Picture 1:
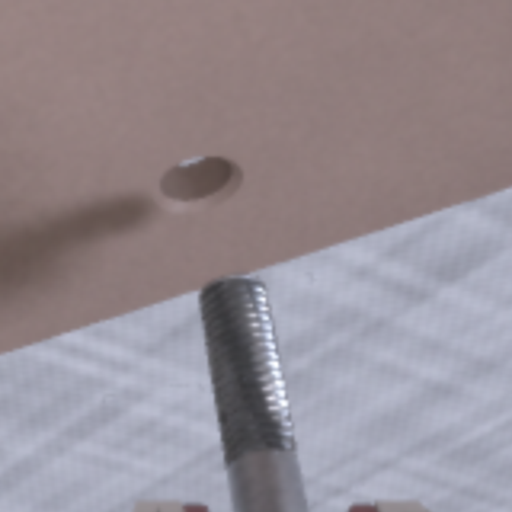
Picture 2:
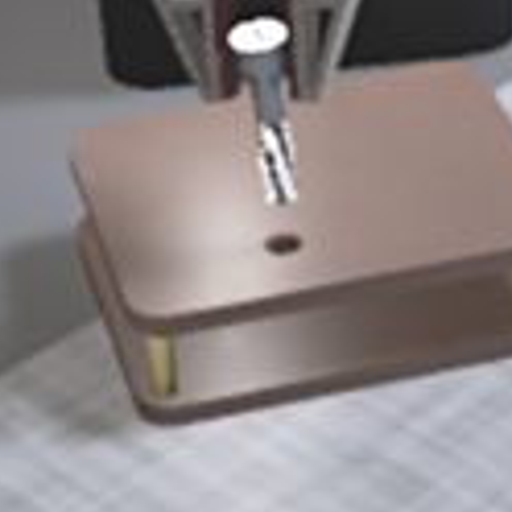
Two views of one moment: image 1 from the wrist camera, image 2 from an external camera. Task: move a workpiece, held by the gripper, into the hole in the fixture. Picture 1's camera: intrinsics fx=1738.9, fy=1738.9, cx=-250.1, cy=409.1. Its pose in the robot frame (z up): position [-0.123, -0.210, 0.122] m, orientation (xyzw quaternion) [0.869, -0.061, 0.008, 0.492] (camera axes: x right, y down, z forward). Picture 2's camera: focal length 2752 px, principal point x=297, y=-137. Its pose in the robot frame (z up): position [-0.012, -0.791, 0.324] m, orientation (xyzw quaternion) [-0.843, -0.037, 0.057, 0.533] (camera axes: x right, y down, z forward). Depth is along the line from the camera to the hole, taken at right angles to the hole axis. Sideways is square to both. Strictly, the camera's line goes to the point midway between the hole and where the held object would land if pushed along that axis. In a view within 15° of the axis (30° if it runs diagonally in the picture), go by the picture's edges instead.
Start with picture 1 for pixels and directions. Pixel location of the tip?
x=232, y=291
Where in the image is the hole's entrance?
x=197, y=185
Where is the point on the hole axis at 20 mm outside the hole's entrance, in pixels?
x=246, y=371
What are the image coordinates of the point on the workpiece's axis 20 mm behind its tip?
x=267, y=492
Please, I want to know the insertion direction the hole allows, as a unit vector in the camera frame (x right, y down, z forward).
[-0.07, -0.85, 0.52]
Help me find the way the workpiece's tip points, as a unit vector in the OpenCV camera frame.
[0.00, -0.86, 0.52]
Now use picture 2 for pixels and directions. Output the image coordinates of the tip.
x=282, y=196
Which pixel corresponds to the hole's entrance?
x=282, y=243
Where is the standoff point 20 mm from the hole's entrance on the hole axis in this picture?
x=276, y=156
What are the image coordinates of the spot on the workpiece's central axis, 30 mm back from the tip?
x=262, y=61
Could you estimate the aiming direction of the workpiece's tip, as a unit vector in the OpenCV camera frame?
[0.13, 0.90, 0.41]
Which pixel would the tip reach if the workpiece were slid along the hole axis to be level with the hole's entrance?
x=286, y=245
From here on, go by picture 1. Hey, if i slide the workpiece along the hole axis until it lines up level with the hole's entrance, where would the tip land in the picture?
x=204, y=188
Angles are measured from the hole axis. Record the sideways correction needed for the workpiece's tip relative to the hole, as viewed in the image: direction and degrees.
Left, 4.0°
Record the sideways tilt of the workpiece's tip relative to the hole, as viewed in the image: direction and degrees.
Right, 4.0°
